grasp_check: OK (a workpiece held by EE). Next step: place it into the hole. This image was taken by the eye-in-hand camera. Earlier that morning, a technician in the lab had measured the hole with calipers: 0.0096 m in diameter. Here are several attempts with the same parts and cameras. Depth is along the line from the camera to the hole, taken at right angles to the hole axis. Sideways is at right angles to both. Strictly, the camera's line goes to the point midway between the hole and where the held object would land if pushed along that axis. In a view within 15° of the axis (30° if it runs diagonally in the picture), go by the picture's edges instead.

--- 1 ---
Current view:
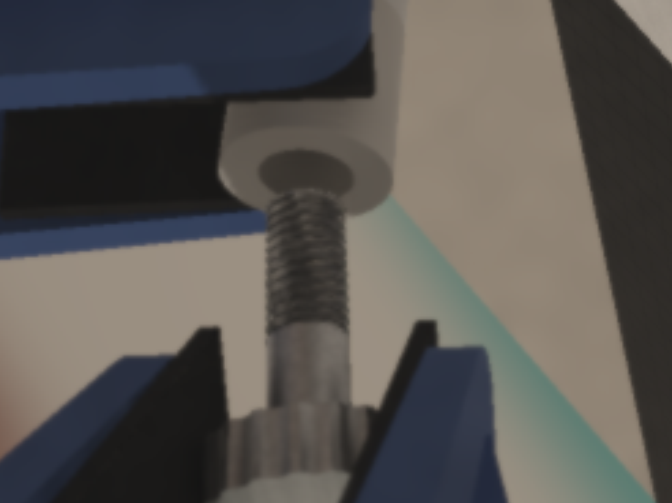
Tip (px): x=305, y=208
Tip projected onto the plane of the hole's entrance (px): x=308, y=184

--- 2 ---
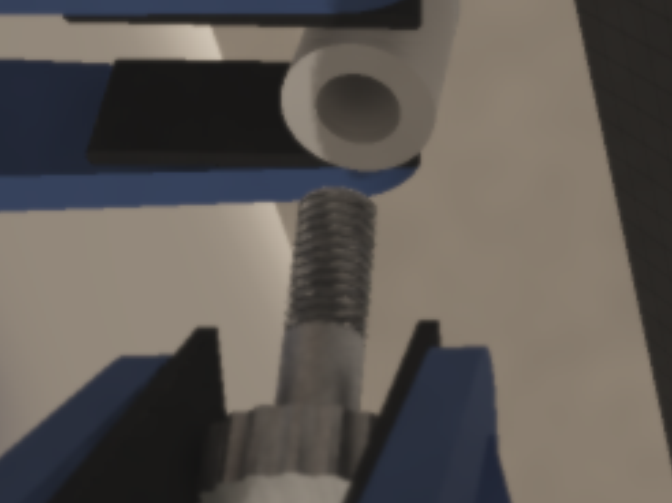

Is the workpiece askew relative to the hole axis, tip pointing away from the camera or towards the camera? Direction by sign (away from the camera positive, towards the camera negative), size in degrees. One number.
-17
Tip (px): x=338, y=206
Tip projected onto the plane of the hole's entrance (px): x=371, y=94

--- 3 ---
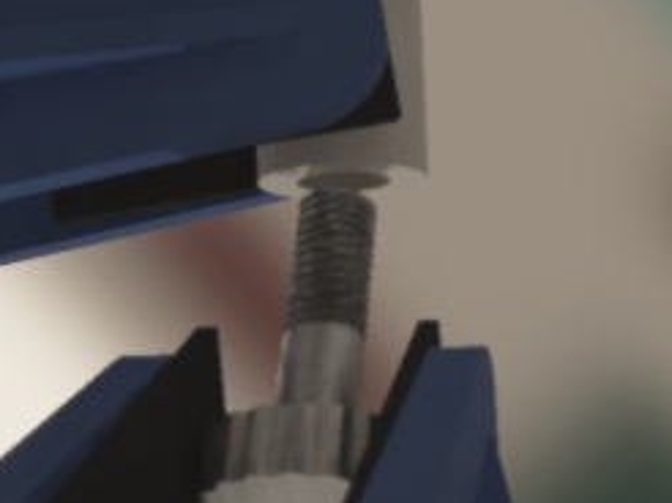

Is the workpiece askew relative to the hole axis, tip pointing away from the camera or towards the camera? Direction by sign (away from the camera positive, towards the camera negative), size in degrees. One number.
+20
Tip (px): x=338, y=206
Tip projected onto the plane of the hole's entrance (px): x=337, y=174

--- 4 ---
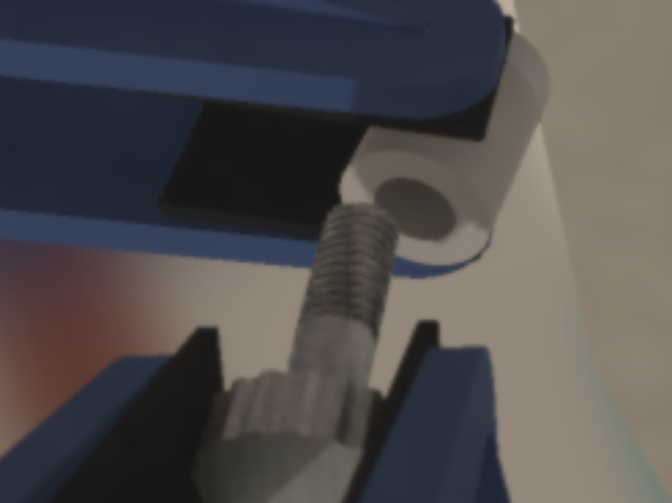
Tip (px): x=362, y=226
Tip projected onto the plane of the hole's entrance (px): x=392, y=168
